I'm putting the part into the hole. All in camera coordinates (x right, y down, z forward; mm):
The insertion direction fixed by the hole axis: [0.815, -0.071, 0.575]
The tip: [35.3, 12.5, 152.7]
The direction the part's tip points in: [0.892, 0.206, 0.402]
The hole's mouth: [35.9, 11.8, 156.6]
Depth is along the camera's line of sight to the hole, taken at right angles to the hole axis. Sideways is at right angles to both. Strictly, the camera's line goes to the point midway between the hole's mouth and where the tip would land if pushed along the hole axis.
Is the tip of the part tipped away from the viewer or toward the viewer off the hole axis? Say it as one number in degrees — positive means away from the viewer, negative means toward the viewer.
-8
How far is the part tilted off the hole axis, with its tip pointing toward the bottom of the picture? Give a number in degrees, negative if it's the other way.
18
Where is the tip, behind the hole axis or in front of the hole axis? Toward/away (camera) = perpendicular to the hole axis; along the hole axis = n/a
in front
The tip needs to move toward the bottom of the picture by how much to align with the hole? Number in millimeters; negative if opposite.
-1.0
